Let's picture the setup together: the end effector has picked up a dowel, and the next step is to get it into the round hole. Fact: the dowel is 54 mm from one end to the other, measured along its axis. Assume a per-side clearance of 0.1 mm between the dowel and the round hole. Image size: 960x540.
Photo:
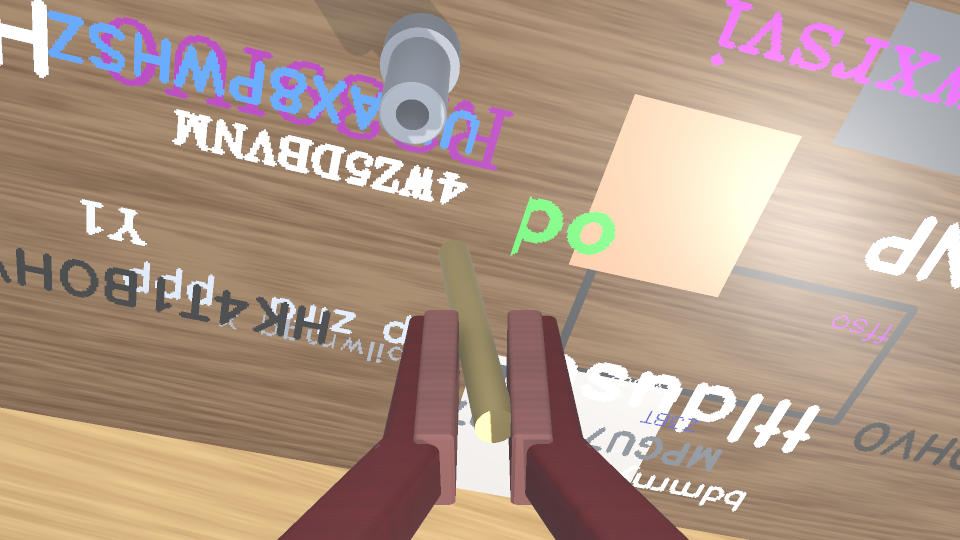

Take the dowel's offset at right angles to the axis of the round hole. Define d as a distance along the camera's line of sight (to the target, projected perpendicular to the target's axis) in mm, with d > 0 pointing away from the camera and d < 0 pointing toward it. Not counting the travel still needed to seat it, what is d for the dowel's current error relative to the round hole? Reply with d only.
24

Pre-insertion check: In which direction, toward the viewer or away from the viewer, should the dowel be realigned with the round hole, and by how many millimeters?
Toward the viewer, 24 mm

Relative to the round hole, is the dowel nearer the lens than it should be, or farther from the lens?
Farther

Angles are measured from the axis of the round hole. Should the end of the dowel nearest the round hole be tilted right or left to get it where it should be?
right

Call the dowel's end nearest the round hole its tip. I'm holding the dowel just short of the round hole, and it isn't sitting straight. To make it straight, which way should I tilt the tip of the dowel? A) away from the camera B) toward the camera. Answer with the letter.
B

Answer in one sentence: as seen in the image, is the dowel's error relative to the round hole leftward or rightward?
Its error is rightward.
